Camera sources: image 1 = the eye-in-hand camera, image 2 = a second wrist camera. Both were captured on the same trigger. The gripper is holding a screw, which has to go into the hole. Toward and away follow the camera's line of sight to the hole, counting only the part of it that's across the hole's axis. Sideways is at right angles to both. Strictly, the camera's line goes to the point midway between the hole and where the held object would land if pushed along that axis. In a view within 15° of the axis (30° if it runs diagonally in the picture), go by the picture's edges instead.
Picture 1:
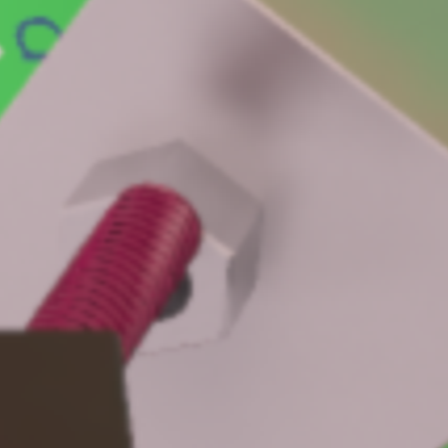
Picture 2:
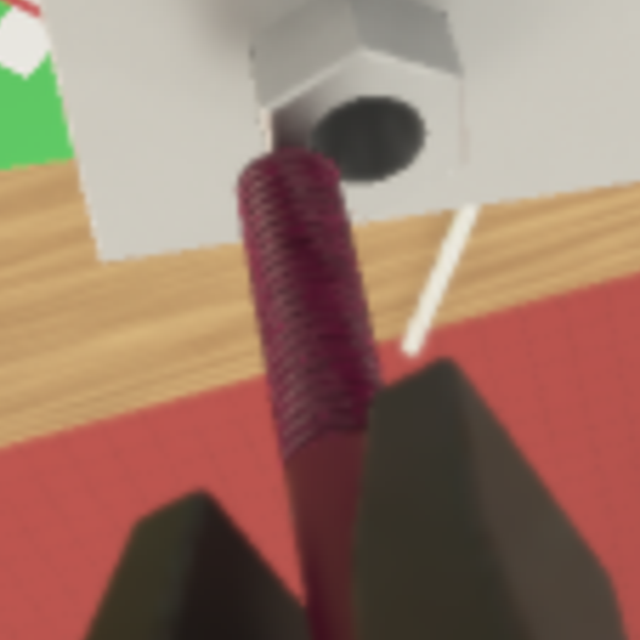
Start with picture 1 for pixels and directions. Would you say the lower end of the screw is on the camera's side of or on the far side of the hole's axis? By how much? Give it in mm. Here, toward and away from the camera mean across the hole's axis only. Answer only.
Camera's side, 6.6 mm

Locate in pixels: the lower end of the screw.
(157, 223)

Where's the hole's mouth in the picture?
(141, 277)

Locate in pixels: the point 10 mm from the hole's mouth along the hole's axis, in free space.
(96, 346)

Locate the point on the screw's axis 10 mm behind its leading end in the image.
(111, 292)

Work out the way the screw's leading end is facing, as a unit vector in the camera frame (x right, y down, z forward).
[0.42, -0.55, 0.72]

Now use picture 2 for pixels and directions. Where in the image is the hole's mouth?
(367, 140)

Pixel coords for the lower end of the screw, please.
(287, 183)

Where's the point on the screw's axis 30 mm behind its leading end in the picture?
(350, 510)

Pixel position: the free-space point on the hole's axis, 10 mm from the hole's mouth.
(391, 237)

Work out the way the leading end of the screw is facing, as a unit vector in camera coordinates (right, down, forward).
[-0.18, -0.76, 0.62]

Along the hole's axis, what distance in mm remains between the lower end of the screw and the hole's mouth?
1.1 mm

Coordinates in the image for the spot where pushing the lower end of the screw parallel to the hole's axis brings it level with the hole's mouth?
(285, 172)

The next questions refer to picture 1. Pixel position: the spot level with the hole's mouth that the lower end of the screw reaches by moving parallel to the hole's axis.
(162, 215)
